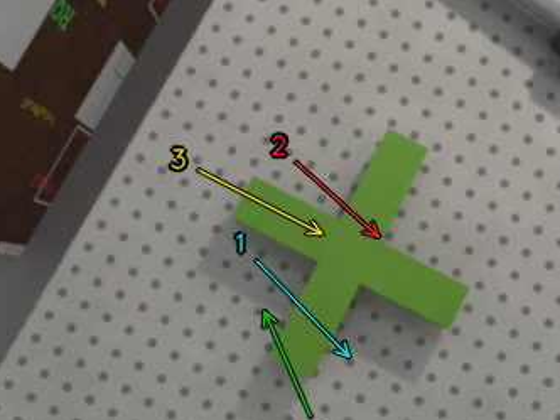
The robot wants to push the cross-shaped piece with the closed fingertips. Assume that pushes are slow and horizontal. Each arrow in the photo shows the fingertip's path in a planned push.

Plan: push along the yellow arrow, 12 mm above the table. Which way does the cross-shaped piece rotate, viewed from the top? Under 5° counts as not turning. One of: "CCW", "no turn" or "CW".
no turn
